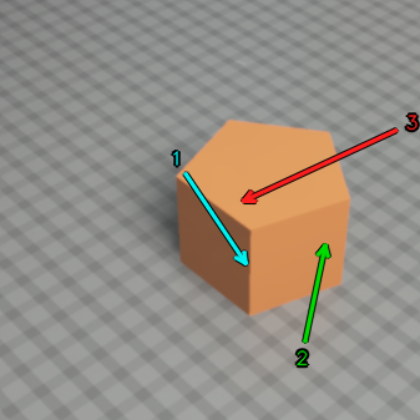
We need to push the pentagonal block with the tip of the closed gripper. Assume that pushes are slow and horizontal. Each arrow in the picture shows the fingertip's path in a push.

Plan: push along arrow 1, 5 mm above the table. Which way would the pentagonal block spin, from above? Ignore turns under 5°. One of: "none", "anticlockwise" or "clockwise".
anticlockwise

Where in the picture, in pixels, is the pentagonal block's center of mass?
[265, 213]

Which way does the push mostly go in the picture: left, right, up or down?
down

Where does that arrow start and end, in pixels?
From [185, 173] to [245, 263]
